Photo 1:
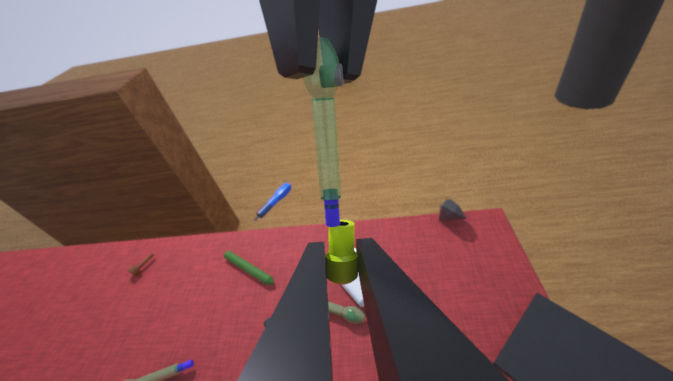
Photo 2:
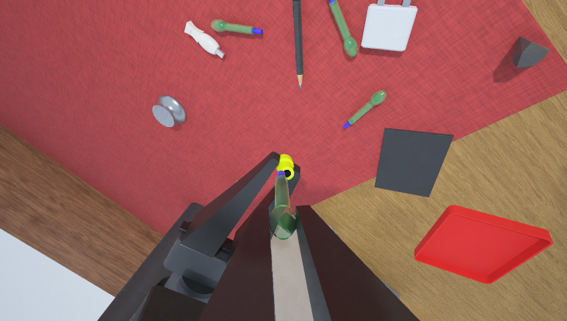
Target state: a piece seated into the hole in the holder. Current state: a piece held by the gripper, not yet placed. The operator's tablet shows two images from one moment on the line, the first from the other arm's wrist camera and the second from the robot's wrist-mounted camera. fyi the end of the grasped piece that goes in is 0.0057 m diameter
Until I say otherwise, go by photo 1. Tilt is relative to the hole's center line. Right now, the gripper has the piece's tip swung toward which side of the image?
Right
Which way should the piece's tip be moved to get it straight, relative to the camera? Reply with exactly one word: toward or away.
toward
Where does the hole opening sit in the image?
[341, 223]
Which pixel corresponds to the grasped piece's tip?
[333, 224]
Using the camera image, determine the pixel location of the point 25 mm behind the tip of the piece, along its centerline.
[328, 162]
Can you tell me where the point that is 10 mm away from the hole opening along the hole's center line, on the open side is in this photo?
[341, 199]
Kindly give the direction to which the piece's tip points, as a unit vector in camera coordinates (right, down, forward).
[0.07, 0.98, 0.21]
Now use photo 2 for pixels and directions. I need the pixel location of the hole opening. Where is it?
[286, 173]
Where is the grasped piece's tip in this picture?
[281, 173]
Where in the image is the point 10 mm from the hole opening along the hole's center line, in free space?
[288, 179]
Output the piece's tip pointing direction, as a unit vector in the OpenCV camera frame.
[-0.02, -0.35, 0.94]
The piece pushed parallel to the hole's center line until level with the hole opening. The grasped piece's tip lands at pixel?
[281, 173]
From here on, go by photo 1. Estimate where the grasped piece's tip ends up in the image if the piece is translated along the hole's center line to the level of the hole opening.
[333, 225]
